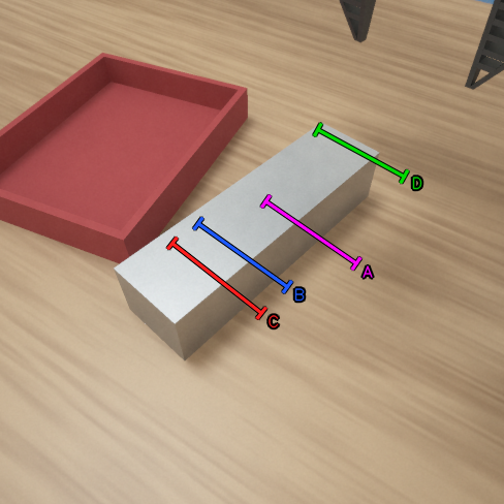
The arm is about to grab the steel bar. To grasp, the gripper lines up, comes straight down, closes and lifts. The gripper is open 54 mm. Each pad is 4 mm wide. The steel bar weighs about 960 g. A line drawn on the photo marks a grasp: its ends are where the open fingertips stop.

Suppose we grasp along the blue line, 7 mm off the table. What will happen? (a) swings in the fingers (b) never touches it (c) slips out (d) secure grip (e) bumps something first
d
